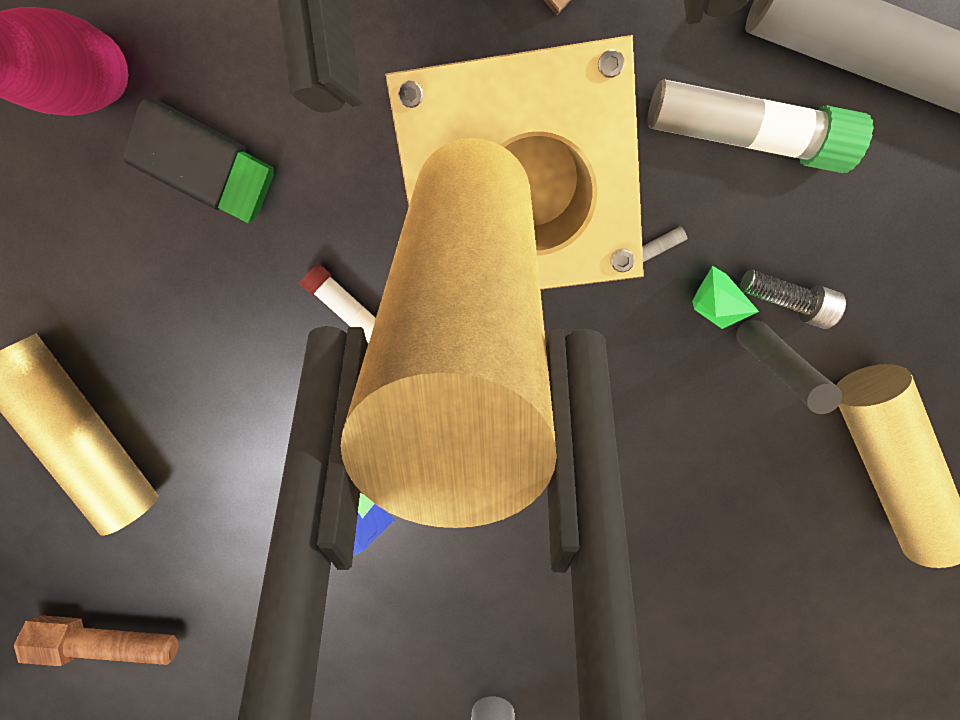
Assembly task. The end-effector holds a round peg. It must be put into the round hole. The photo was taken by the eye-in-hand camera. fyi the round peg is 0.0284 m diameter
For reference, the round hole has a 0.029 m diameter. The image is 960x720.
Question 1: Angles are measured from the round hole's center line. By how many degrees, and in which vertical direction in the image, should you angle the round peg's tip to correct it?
15° down

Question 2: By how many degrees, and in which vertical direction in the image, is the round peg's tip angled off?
15° up

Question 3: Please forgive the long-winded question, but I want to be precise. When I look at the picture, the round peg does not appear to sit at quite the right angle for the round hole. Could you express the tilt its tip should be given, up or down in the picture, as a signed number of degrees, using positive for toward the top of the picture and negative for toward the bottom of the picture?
-15°

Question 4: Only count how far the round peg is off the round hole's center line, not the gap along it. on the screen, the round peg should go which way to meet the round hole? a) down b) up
a

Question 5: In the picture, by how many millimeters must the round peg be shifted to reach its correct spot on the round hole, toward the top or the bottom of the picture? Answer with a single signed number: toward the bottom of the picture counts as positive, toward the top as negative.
+0.7 mm

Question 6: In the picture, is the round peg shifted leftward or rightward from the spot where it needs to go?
It's shifted leftward.

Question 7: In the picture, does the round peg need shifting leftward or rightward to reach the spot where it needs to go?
It needs shifting rightward.
